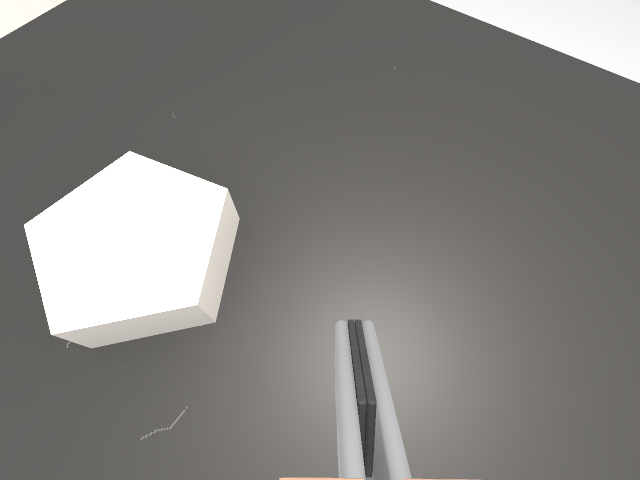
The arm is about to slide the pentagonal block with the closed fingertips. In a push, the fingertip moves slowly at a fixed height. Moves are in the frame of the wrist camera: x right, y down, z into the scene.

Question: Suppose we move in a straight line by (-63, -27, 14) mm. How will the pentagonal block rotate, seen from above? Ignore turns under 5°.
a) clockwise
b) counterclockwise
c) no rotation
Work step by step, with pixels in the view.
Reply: The push goes from (353, 349) to (179, 266).
In the view, it goes mostly left.
The center of mass is at (141, 248).
The push's line passes through the center of mass.
Pushing left, through the center of mass, slides it with almost no turn.
Answer: c
